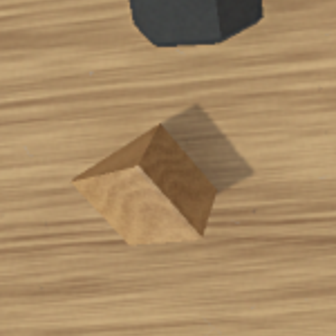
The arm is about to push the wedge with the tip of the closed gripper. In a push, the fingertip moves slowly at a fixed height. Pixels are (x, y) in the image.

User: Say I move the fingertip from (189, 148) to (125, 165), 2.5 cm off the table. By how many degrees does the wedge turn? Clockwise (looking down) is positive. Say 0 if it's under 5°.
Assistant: -37

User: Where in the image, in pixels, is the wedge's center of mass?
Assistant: (150, 191)
